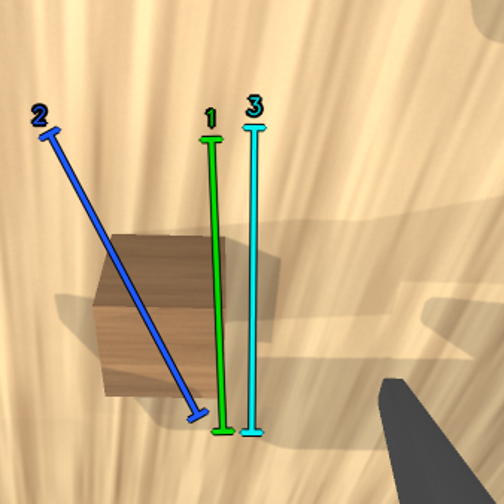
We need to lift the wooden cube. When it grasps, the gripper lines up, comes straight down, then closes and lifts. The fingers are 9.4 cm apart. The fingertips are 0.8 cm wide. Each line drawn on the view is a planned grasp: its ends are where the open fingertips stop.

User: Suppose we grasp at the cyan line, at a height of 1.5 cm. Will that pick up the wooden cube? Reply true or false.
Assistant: false
